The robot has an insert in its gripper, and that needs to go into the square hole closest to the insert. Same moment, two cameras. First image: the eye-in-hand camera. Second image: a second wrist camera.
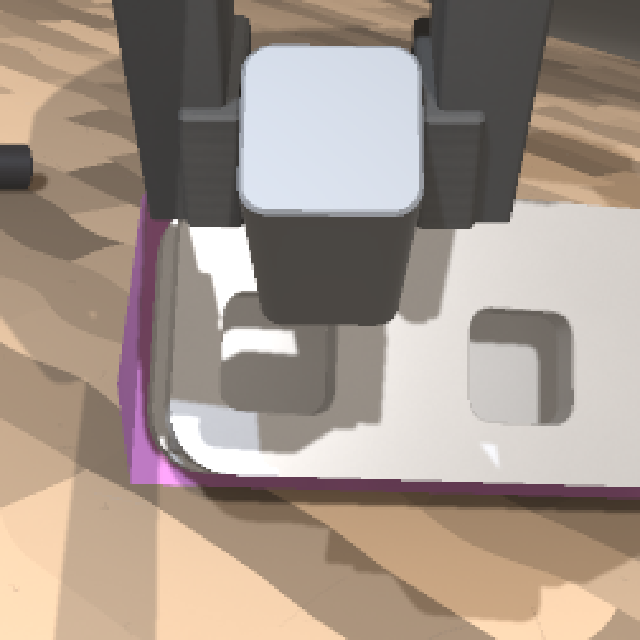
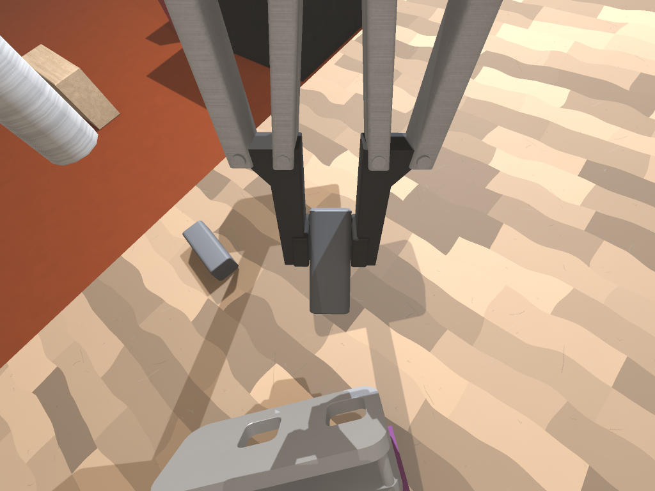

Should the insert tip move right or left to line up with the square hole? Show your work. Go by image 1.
Tip at (329, 258), square hole at (280, 352)
Gap along the axis ≈ 54.9 mm
Pushed straight in, it lands at (244, 305)
Its miss has a component of 36.4 px left
Scale that way ≈ 5.66 px/mm
Offset = 36.4 / 5.66 = 6.4 mm
Answer: Right
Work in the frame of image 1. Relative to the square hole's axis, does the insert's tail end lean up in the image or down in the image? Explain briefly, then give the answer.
Tip at (329, 258)
30 mm back along its center line: (330, 182)
If it were straight, that would be at (402, 218)
The difference has a component of 34.9 px up in the image
At about 8.86 px/mm, that's 34.9 / 8.86 = 3.9 mm
Its tail end leans asin(3.9 / 30) = 7° that way, so its tip points down in the image
Answer: Up
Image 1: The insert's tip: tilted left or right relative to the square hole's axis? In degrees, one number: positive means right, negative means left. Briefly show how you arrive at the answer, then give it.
Tip at (329, 258)
30 mm back along its center line: (330, 182)
If it were straight, that would be at (402, 218)
The difference has a component of 68.1 px left
At about 8.61 px/mm, that's 68.1 / 8.61 = 7.9 mm
Its tail end leans asin(7.9 / 30) = 15° that way, so its tip points right
Answer: 15
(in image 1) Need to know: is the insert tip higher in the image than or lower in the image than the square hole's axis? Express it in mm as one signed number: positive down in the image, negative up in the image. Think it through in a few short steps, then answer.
Tip at (329, 258), square hole at (280, 352)
Gap along the axis ≈ 54.9 mm
Pushed straight in, it lands at (244, 305)
Its miss has a component of 46.6 px up in the image
Scale that way ≈ 5.85 px/mm
Offset = 46.6 / 5.85 = 8.0 mm
Answer: -8.0
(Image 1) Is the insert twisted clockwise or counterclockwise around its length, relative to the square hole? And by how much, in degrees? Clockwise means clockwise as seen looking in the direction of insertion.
0 degrees
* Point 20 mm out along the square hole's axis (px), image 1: (309, 342)
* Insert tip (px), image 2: (329, 307)
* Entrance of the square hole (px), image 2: (345, 410)
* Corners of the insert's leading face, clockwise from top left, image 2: (312, 300), (347, 301), (348, 314), (310, 313)
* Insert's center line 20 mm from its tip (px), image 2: (330, 266)
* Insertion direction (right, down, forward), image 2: [0.26, 0.96, 0.04]
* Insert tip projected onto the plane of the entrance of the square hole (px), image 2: (359, 416)
